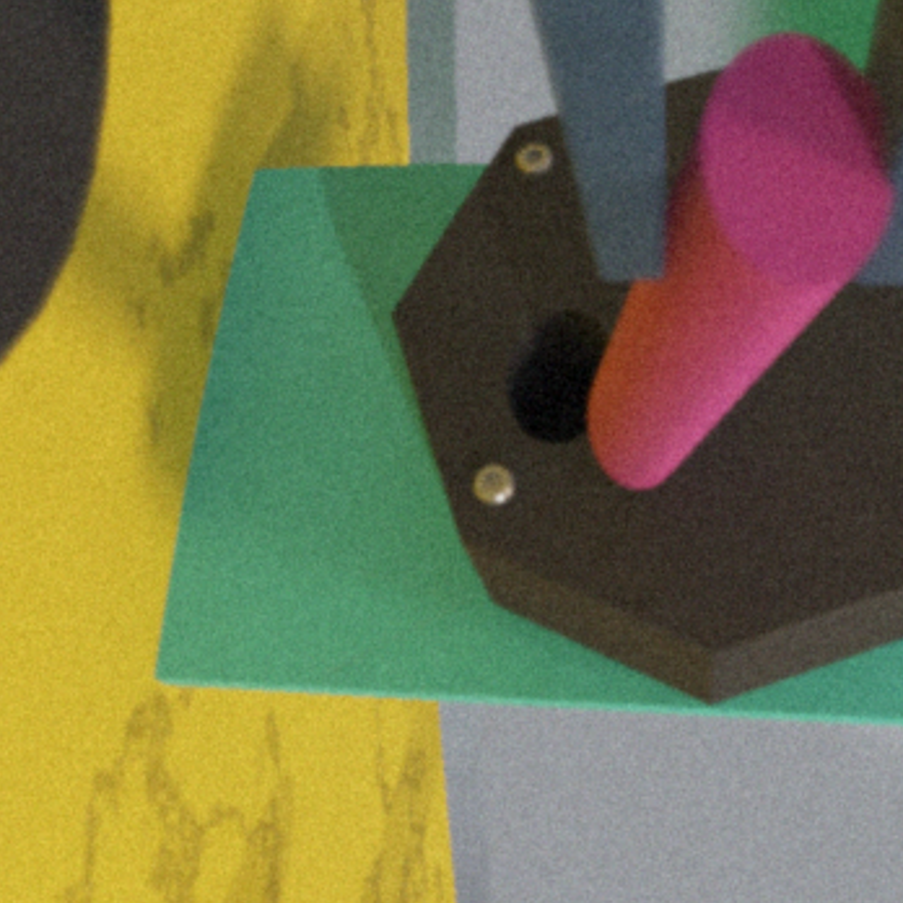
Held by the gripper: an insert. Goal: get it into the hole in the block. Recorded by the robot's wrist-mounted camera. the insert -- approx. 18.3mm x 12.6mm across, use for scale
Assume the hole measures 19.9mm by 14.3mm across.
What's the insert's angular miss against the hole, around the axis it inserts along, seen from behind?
3 degrees counterclockwise

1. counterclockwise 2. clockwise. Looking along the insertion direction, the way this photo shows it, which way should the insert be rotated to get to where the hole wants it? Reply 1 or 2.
2

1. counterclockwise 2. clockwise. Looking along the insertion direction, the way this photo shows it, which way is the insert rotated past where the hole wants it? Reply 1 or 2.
1

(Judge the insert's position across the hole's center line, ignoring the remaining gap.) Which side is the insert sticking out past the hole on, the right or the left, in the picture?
right

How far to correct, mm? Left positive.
9 mm

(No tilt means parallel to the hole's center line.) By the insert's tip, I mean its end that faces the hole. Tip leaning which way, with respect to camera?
Away from the camera.

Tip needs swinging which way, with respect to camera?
Toward the camera.

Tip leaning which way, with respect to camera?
Away from the camera.

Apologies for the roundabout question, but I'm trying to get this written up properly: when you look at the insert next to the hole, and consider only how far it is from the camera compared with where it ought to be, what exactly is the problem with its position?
It's too close to the camera

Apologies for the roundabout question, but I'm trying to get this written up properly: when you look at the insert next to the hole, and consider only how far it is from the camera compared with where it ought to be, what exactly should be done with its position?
Move it farther from the camera

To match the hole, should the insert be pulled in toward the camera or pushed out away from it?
Pushed out

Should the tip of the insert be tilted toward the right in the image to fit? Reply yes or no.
yes

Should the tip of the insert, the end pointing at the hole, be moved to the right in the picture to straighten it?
Yes

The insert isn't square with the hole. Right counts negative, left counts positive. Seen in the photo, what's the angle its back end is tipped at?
-7°
